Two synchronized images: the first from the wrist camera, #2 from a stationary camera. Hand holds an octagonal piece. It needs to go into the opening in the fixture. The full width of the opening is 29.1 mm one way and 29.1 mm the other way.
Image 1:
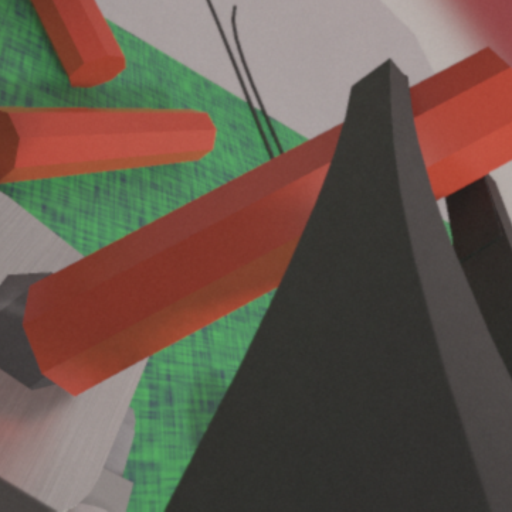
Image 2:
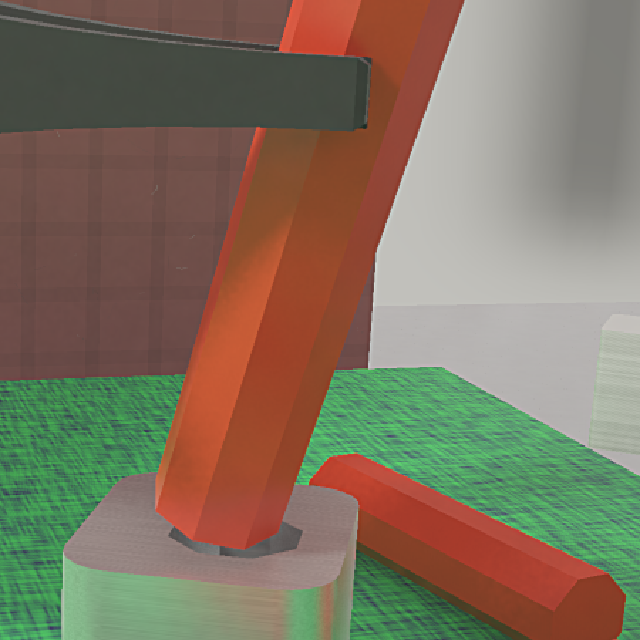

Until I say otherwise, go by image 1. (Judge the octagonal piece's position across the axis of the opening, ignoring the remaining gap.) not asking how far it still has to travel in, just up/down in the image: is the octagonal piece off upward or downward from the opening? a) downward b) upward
a

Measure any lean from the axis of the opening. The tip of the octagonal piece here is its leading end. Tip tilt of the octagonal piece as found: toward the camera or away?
As found, the tip is tilted 19.5° toward the camera.

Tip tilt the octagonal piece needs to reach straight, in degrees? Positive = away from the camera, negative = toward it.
+19.5°

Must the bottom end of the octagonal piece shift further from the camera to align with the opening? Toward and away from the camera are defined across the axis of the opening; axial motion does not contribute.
Yes

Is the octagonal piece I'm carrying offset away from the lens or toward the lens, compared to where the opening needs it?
It's offset toward the lens.
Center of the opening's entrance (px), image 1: (42, 326)
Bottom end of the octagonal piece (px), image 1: (64, 334)
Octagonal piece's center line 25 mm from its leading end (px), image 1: (158, 285)
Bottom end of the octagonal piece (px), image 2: (216, 506)
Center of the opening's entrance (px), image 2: (236, 533)
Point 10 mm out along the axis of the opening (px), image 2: (238, 491)
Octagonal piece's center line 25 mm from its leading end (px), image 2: (245, 415)
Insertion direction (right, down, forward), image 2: [-0.05, 0.96, 0.27]
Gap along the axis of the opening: 7.3 mm
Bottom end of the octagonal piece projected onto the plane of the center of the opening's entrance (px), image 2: (214, 536)
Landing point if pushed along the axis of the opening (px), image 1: (45, 348)
